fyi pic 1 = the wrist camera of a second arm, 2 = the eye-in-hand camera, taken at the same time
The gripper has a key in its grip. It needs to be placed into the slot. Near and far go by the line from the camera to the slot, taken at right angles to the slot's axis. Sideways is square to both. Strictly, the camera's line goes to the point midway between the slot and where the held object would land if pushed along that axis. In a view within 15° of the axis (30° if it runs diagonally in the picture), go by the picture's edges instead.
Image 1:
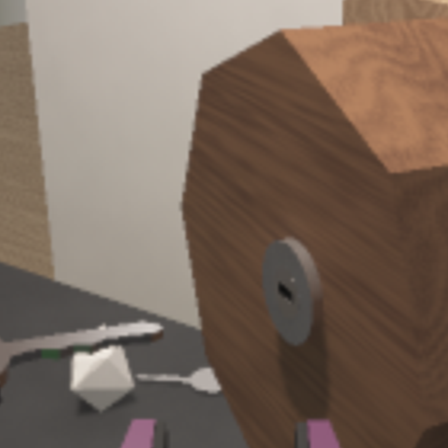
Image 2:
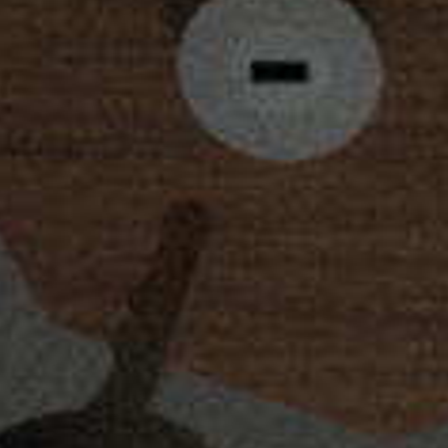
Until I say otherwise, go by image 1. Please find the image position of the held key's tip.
x=160, y=331
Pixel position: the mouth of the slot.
x=285, y=292
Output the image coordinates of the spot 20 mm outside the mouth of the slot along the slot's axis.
x=206, y=309
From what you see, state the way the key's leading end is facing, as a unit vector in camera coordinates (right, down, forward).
[0.88, -0.12, 0.45]
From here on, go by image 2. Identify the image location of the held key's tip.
x=190, y=207
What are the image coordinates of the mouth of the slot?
x=279, y=71
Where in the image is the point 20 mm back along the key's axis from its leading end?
x=144, y=333
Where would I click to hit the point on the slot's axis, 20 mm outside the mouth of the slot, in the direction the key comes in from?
x=253, y=151
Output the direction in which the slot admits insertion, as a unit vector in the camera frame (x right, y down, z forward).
[0.01, -0.39, 0.92]
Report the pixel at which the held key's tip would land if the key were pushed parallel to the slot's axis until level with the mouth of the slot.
x=242, y=70
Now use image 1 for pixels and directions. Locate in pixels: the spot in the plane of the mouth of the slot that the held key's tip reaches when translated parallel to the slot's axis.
x=295, y=301
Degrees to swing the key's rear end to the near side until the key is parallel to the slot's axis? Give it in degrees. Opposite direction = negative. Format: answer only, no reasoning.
-4
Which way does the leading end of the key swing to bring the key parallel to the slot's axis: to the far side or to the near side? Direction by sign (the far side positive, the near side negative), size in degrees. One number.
-4
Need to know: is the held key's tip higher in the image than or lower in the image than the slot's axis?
Lower
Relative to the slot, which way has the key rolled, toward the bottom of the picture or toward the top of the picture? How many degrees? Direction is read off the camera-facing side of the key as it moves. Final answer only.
0°
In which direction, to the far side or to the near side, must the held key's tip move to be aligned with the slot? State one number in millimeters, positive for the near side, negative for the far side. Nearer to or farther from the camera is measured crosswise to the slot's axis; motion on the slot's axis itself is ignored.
-3.8
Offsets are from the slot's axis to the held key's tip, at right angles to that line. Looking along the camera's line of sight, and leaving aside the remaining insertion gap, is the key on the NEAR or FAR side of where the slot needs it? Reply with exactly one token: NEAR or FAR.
NEAR
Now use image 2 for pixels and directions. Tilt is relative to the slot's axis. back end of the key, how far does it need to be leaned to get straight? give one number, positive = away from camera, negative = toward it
-5°
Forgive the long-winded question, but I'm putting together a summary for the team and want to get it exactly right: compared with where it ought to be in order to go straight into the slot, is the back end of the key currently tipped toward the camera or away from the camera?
Away
